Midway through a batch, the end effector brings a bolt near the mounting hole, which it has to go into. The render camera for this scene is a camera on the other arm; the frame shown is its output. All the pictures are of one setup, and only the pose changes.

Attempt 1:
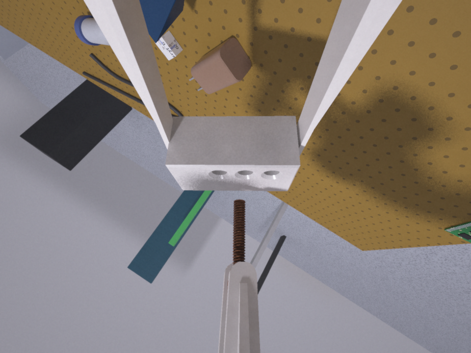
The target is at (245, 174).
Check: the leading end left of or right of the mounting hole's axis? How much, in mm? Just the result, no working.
Left, 3 mm
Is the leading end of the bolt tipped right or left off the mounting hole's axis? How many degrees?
0 degrees

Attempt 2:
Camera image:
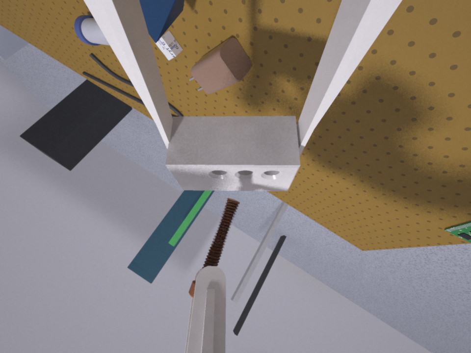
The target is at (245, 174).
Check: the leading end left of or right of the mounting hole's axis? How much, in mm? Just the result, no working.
Left, 5 mm
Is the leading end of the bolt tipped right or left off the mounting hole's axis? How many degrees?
Right, 18 degrees

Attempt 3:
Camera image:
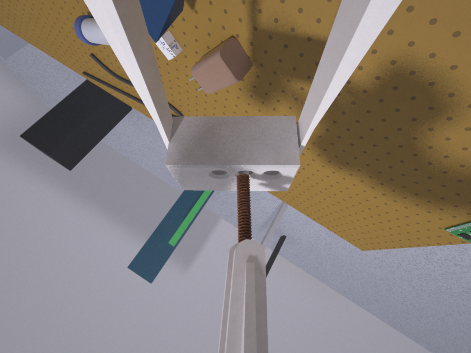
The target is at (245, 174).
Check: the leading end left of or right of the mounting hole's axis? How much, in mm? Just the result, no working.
Left, 1 mm
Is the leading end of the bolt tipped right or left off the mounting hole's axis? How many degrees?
Left, 2 degrees

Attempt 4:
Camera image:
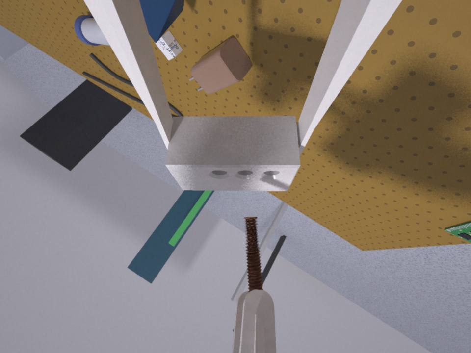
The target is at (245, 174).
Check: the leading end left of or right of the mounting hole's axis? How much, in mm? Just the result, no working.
Right, 2 mm
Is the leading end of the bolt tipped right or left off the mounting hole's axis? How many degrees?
Left, 4 degrees

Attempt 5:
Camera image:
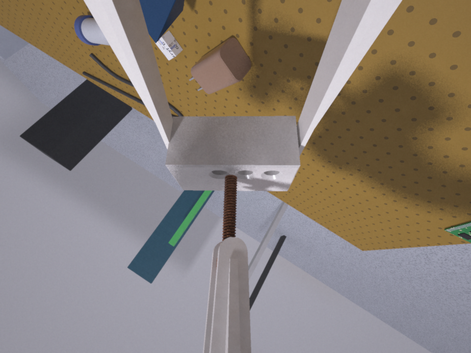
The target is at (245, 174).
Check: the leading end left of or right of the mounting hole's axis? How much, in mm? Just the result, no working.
Left, 7 mm
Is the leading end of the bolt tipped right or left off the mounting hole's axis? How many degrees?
0 degrees

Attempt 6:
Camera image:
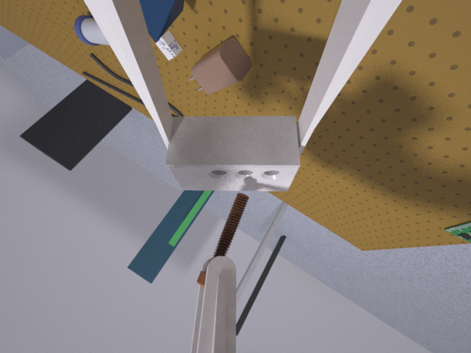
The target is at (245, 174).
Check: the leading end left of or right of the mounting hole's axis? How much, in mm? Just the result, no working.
Left, 1 mm
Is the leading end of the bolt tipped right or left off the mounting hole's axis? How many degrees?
Right, 20 degrees

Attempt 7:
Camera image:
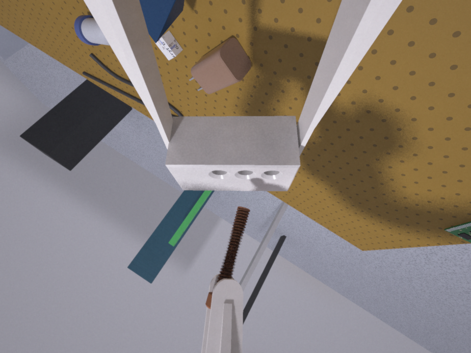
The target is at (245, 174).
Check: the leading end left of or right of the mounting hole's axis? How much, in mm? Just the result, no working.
Left, 1 mm
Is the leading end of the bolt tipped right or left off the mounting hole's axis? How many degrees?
Right, 15 degrees

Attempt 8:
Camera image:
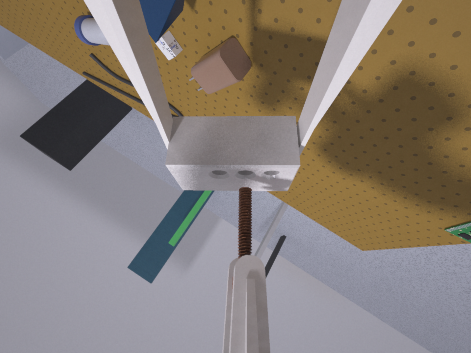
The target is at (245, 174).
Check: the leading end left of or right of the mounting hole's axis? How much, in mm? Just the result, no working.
0 mm
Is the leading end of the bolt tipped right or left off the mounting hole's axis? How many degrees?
0 degrees
